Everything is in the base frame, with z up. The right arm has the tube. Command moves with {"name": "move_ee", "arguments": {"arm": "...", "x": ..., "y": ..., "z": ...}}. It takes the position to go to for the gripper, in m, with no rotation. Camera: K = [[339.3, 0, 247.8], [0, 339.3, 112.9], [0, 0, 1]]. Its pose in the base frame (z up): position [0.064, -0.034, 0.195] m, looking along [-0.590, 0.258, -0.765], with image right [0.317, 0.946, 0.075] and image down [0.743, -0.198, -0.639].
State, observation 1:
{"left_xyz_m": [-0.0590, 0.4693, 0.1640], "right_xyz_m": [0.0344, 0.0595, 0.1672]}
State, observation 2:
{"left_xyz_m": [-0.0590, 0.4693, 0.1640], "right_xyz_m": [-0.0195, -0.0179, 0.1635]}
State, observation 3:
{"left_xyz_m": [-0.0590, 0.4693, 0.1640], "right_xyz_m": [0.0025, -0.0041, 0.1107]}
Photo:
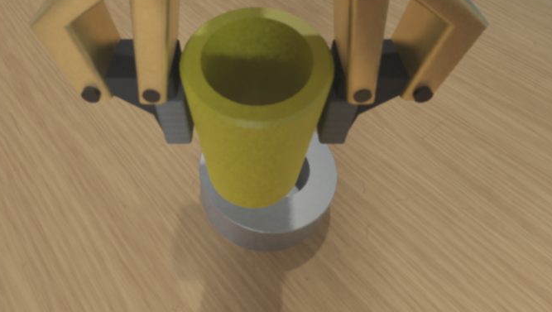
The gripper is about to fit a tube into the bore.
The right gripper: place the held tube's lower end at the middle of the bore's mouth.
{"name": "move_ee", "arguments": {"arm": "right", "x": -0.0168, "y": 0.0204, "z": 0.0656}}
